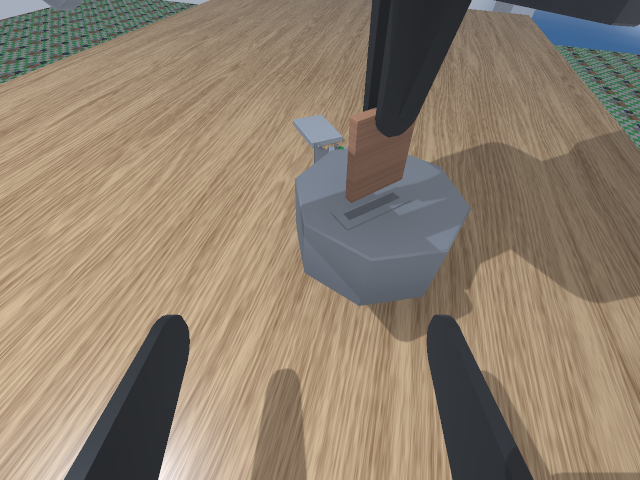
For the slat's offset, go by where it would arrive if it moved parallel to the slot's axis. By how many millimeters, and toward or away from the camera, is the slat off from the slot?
4.7 mm away from the camera.
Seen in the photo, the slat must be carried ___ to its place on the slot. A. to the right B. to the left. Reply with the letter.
A
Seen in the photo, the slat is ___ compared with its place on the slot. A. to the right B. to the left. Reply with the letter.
B
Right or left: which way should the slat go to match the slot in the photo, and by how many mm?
Right, 0.9 mm
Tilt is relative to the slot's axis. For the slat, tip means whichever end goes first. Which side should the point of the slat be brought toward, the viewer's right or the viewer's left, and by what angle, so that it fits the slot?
The viewer's left, 3°
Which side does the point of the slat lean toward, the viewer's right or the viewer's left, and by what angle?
The viewer's right, 3°
